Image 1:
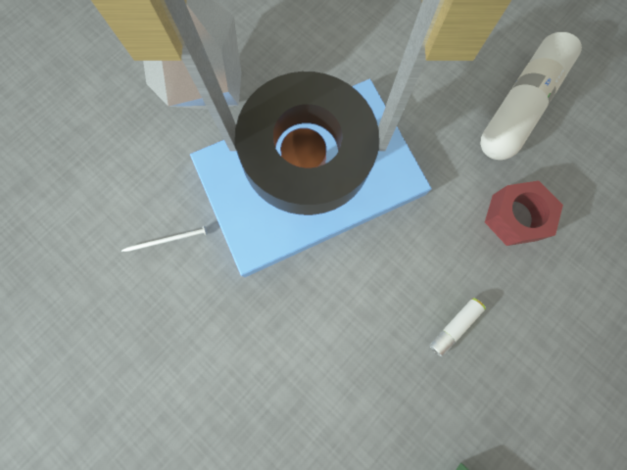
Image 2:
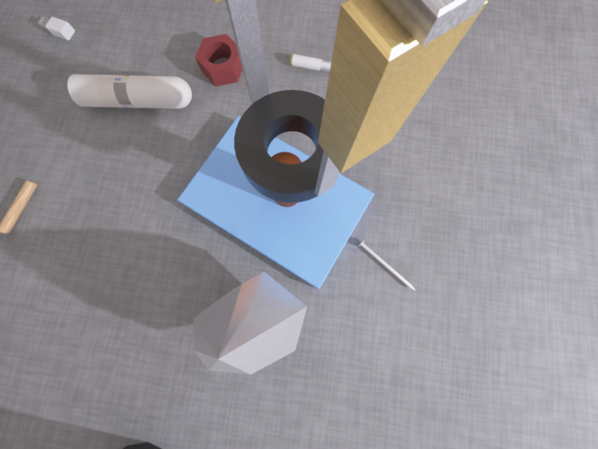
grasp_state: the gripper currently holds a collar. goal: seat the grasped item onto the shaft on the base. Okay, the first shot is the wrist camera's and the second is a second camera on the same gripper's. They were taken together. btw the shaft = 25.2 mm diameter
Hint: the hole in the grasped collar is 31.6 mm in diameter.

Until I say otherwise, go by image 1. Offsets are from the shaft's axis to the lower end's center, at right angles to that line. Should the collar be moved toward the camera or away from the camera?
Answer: away from the camera
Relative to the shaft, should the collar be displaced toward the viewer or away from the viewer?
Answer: Away from the viewer
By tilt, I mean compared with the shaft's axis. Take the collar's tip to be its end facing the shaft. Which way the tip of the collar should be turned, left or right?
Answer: It should be turned to the right.
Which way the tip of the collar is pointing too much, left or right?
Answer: It points too much to the left.
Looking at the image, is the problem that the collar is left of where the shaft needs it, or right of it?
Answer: It's right of it.
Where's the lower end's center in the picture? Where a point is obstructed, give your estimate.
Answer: (306,152)
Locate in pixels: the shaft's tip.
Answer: (303,148)
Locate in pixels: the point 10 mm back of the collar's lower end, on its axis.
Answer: (307,143)
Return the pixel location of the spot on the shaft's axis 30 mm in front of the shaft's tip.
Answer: (301,120)
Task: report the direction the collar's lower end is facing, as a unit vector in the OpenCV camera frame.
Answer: [-0.04, 0.20, 0.98]
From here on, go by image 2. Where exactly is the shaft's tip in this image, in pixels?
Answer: (284,169)
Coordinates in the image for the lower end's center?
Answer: (291,153)
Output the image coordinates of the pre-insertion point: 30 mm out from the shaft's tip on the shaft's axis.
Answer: (282,149)
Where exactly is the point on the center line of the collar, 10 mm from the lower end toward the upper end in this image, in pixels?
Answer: (291,145)
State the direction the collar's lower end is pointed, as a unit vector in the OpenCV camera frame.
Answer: [0.02, 0.24, 0.97]
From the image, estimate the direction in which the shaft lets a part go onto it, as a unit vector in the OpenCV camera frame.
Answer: [0.00, 0.21, 0.98]
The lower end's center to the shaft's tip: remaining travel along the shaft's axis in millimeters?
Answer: 12 mm
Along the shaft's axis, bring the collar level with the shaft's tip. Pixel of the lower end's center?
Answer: (292,161)
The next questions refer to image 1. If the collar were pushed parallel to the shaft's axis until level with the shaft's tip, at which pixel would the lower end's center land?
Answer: (307,161)
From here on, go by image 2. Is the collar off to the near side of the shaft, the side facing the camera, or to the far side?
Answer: far
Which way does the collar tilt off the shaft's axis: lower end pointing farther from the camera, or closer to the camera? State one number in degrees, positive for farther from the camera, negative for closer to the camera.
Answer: -2
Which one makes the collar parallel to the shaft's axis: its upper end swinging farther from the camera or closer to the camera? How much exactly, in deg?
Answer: 2 deg closer
